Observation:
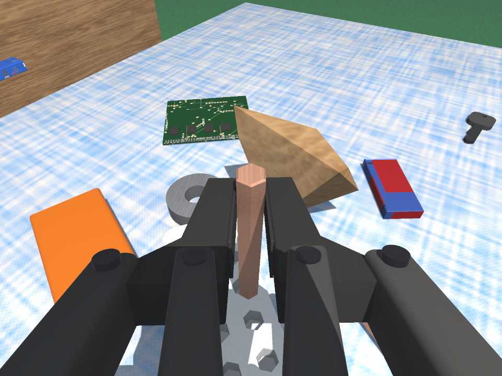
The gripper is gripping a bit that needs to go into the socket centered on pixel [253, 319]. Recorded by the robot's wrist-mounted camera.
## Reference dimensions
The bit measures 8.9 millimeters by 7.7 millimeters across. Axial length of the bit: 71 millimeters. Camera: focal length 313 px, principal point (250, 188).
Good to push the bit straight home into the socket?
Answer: Not yet. Tilt the bit's tail end 2 degrees to the far side, pivoting on its tip. Twist it 18 degrees counterclockwise, as seen from its tail end. Shift the bit 2.0 mm right and 7.8 mm to the near side. Then push it straight in.
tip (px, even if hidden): (248, 290)
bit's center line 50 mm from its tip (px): (250, 220)
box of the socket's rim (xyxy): [243, 310, 263, 330]
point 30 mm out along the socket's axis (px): (253, 287)
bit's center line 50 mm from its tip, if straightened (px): (246, 215)
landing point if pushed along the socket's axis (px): (248, 302)
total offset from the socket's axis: 8.1 mm
